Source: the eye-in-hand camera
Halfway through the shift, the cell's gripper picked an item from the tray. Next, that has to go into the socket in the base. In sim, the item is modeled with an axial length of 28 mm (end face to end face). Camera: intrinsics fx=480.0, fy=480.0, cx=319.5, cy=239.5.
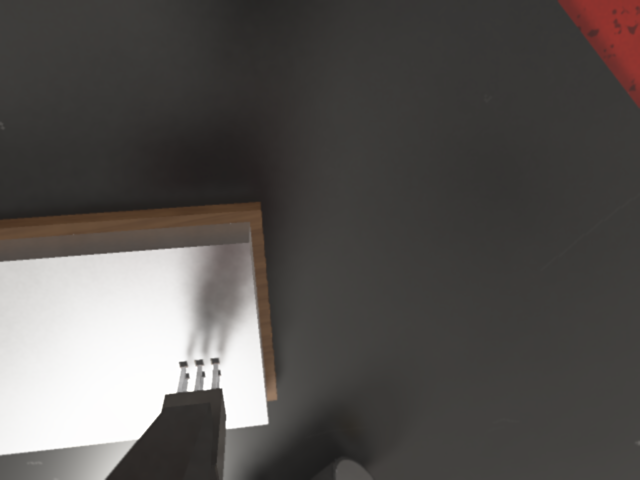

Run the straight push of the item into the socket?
Yes. It's lined up and straight, so push it straight in.

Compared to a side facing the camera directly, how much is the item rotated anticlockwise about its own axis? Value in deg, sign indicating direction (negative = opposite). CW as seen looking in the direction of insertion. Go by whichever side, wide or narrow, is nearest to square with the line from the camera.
+13.6
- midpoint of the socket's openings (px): (200,368)
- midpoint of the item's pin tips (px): (200,373)
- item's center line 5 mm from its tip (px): (198,389)
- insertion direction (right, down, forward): [-0.12, -0.45, 0.89]
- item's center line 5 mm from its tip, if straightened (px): (198,389)
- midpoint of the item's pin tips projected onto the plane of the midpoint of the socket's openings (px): (201,368)
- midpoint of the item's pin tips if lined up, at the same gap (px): (199,373)
